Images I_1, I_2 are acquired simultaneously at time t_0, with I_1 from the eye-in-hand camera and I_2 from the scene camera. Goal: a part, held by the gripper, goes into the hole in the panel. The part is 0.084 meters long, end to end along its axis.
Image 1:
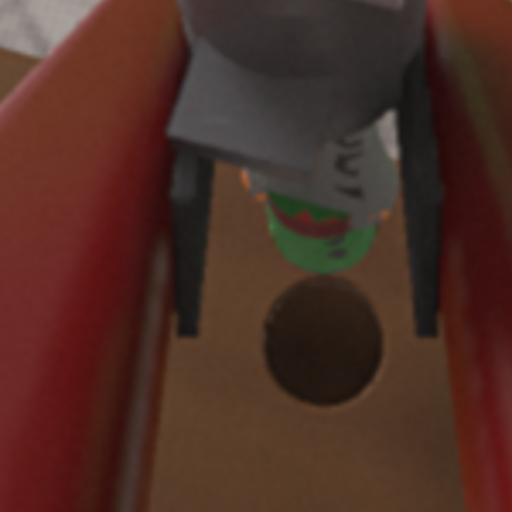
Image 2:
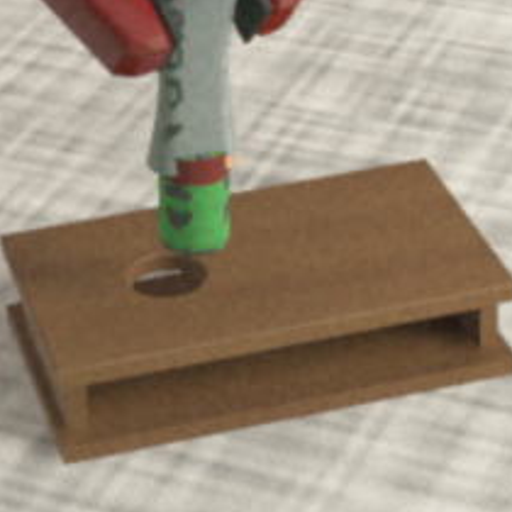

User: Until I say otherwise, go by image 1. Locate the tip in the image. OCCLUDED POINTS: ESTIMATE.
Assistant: [324, 219]
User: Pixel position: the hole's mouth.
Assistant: [324, 340]
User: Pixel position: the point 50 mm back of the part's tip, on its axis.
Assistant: [305, 14]
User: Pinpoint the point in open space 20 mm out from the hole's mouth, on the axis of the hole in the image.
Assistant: [326, 292]
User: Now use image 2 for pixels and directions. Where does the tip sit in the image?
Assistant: [194, 238]
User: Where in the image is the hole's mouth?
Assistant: [166, 274]
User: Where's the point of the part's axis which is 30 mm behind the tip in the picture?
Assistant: [193, 66]
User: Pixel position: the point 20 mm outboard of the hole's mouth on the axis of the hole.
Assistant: [161, 166]
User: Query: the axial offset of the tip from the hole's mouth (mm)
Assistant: 11.5 mm
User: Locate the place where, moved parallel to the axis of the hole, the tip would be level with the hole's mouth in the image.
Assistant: [197, 300]
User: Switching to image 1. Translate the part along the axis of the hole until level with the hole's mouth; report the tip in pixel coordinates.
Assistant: [323, 250]
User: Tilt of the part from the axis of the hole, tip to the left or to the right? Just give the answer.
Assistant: right
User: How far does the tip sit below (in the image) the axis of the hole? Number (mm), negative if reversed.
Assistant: -9.0
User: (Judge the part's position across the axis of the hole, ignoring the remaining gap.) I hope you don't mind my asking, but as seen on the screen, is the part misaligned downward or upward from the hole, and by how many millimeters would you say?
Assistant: Upward, 9.0 mm
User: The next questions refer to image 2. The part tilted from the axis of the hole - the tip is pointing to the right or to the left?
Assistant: left
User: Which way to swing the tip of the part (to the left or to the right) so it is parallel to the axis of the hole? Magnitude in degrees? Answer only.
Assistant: right, 2°
